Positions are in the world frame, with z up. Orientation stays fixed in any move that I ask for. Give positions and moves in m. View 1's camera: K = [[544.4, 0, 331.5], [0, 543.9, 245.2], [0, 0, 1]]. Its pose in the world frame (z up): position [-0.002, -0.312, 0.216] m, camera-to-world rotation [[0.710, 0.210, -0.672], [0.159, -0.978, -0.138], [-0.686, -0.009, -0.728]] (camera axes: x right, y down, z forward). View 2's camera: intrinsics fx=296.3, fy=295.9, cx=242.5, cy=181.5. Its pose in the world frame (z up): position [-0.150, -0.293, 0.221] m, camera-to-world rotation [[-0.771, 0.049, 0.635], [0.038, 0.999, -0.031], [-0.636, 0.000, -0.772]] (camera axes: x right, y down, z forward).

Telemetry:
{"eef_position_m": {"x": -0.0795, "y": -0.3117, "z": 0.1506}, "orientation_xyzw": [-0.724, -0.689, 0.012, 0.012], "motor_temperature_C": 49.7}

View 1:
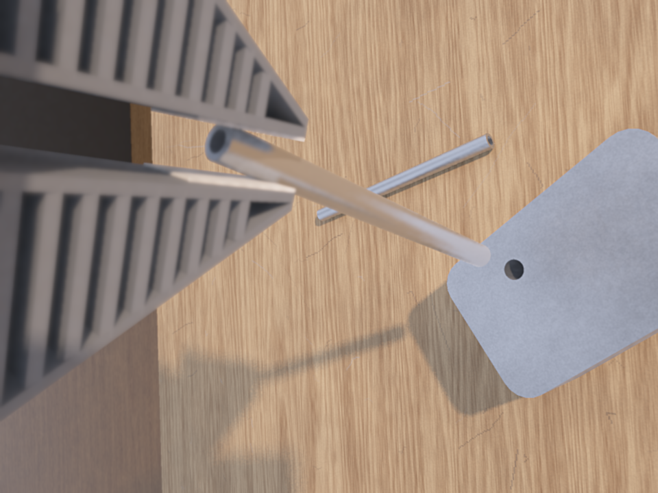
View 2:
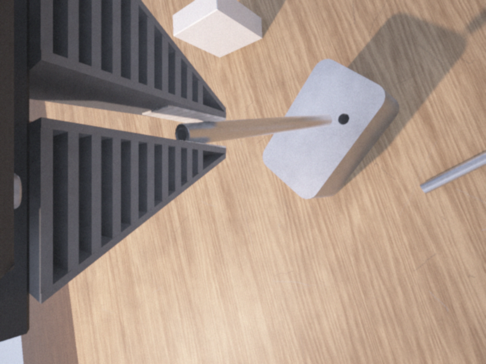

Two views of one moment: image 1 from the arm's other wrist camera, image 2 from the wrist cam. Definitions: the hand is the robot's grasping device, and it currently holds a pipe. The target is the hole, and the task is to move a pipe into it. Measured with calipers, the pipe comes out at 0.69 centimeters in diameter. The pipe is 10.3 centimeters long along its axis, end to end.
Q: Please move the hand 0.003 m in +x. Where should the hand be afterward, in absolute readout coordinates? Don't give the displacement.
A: {"x": -0.0765, "y": -0.3117, "z": 0.1506}

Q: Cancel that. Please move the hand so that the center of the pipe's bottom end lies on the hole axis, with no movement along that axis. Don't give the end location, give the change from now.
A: {"x": -0.0002, "y": -0.0051, "z": 0.0000}
